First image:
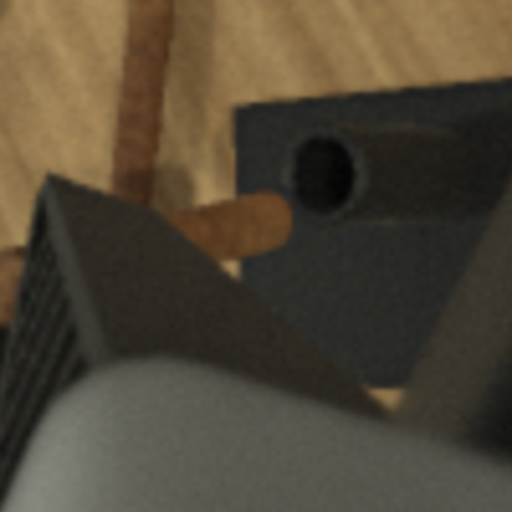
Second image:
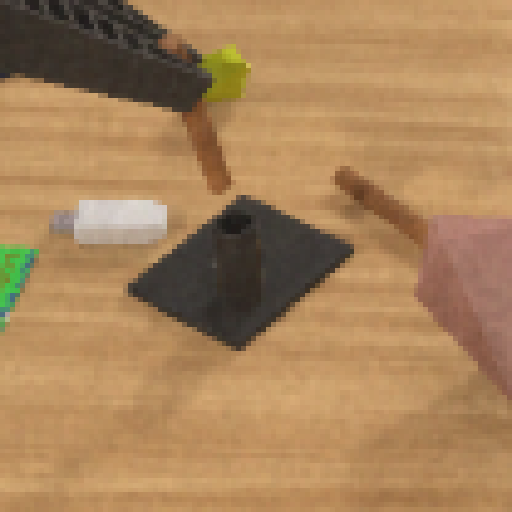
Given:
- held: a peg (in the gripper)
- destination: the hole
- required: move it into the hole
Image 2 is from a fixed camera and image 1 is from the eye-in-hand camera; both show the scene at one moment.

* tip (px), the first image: (266, 220)
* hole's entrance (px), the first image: (321, 175)
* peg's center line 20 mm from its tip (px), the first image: (173, 244)
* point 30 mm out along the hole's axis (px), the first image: (148, 175)
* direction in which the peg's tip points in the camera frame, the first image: [0.56, -0.06, 0.83]
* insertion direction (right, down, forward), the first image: [0.69, 0.03, 0.72]
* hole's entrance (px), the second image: (234, 222)
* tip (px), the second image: (220, 185)
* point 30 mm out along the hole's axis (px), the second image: (226, 130)
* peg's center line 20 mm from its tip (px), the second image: (200, 128)
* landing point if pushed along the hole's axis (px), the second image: (223, 212)
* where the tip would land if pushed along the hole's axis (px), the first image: (314, 218)

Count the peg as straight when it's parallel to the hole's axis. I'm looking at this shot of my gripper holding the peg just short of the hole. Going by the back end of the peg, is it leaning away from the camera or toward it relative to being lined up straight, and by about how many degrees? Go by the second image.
Toward the camera, 3°

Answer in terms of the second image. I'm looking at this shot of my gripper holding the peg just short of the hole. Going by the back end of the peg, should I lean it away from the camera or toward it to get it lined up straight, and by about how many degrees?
Away from the camera, 3°

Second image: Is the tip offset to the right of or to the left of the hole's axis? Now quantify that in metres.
0.0027 m left

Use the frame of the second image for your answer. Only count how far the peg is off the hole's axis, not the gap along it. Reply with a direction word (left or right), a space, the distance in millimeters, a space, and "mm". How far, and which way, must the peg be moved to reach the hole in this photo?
right 2.7 mm

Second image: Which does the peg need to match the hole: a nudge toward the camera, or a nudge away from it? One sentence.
It needs a nudge toward the camera.

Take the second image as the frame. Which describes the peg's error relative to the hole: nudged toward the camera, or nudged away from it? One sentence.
It's nudged away from the camera.

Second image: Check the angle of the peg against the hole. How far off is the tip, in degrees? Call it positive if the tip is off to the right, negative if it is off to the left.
+11°

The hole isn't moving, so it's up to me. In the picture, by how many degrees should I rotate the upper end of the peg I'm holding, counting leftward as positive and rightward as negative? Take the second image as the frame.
-11°

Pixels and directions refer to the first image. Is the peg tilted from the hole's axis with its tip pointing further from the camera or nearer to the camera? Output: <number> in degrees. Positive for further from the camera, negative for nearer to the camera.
10

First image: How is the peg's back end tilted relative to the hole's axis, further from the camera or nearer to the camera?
nearer

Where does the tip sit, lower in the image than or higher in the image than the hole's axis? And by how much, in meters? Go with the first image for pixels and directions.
0.0050 m lower

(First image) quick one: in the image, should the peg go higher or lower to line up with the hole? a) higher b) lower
a
